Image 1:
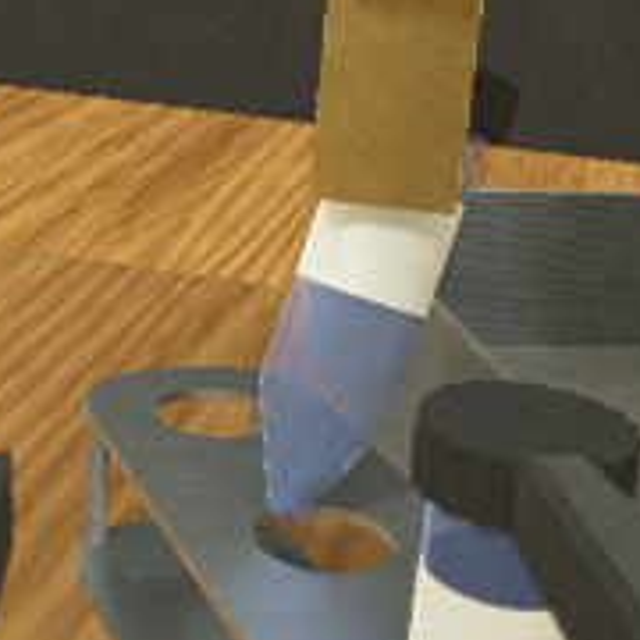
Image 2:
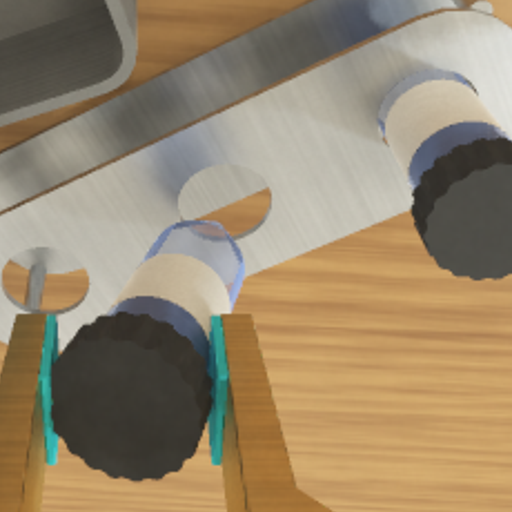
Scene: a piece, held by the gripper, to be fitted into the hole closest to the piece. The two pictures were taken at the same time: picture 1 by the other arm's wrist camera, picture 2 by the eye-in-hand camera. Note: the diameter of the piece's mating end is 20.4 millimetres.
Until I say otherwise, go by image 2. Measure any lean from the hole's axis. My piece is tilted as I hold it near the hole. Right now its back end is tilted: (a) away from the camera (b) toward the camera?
b
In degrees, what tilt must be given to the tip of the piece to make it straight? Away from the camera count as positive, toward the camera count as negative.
-16°
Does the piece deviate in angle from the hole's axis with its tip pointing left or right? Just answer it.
Right
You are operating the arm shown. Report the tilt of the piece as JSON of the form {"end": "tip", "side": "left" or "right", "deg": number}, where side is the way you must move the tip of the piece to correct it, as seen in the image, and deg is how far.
{"end": "tip", "side": "left", "deg": 14}
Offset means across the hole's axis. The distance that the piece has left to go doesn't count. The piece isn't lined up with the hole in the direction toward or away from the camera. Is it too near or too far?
Too far
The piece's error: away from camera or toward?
Away from the camera.
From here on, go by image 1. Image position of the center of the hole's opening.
(324, 538)
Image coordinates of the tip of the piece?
(284, 515)
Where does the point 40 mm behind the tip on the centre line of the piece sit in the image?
(370, 265)
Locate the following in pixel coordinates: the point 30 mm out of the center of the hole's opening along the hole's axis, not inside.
(344, 350)
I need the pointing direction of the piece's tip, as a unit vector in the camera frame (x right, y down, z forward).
[-0.32, 0.95, 0.03]
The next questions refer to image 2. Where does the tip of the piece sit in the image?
(214, 231)
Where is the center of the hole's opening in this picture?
(224, 204)
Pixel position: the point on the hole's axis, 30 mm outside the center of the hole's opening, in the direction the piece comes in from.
(238, 290)
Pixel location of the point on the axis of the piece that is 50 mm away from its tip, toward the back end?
(157, 340)
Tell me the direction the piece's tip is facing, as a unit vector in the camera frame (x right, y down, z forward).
[0.29, -0.30, 0.91]
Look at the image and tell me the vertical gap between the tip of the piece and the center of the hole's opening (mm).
1.7 mm
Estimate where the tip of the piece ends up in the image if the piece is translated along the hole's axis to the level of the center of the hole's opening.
(213, 226)
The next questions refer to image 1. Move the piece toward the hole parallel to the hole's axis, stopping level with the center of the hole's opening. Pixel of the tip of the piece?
(283, 525)
